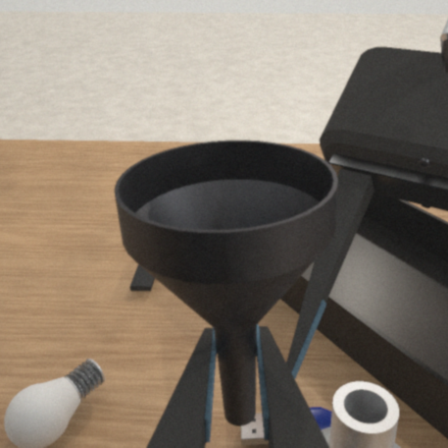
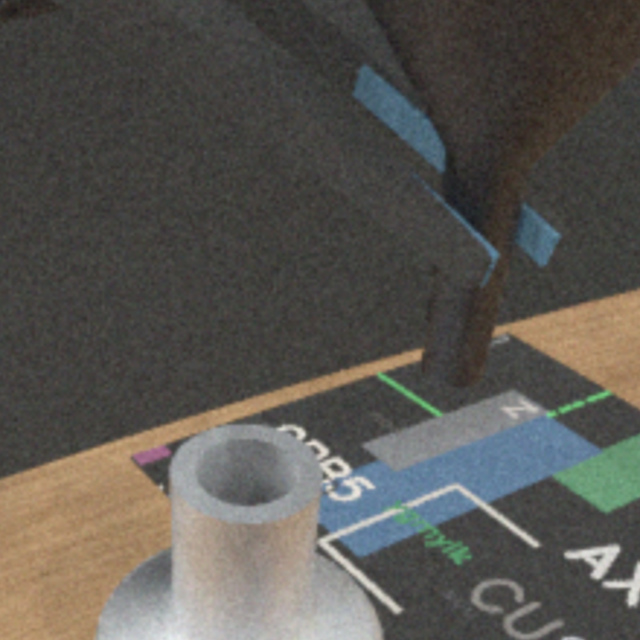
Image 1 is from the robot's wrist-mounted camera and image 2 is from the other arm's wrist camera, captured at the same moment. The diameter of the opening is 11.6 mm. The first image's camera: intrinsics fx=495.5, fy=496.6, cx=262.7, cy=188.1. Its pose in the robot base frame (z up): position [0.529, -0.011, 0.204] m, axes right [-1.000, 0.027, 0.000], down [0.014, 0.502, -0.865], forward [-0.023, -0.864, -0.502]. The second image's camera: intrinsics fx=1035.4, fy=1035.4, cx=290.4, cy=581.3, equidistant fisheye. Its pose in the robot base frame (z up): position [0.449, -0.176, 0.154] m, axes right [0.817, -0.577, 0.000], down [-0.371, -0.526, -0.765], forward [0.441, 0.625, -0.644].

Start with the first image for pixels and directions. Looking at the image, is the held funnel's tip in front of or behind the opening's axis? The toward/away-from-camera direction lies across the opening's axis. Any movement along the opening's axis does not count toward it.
in front
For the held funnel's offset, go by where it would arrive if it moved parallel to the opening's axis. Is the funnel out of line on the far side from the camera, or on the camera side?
On the camera side, 7.3 mm.
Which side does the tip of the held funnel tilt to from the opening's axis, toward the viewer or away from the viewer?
away
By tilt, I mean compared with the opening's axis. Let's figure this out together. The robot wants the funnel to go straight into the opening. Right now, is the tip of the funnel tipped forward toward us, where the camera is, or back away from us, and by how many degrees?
Back away from us, 3 degrees.
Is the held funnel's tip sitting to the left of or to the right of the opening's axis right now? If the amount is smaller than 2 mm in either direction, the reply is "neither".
left
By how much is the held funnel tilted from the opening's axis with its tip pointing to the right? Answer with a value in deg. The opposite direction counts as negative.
+1
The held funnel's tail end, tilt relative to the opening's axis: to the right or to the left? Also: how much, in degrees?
1° left
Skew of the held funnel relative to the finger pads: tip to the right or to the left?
right
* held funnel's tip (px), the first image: (240, 412)
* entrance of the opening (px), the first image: (365, 405)
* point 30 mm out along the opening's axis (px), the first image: (377, 311)
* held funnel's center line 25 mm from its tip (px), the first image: (235, 336)
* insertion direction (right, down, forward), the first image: [-0.01, 0.92, 0.39]
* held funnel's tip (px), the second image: (451, 370)
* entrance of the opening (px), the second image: (246, 471)
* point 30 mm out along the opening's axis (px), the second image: (258, 230)
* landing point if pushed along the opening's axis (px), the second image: (450, 376)
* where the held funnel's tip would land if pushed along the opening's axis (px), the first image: (240, 415)
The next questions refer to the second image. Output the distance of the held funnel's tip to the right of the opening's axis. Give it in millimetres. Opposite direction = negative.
+22.7
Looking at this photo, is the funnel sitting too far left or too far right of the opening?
It's sitting too far right.
